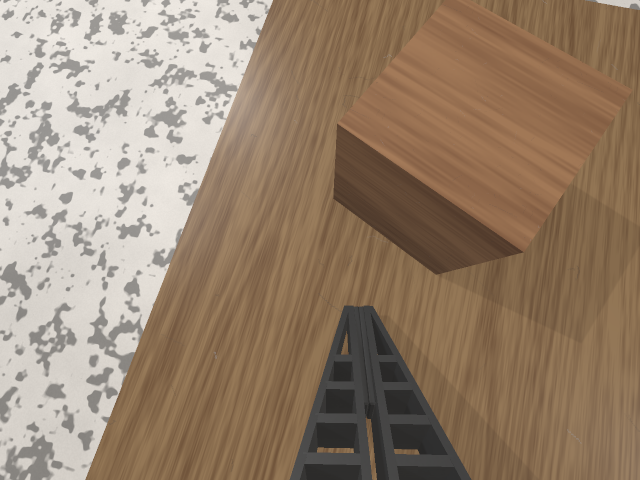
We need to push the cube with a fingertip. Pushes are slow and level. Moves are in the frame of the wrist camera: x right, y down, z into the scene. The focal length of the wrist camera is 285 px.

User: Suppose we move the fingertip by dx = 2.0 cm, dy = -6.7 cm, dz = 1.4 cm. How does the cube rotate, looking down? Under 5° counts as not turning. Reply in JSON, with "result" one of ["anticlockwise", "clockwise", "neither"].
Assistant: {"result": "clockwise"}
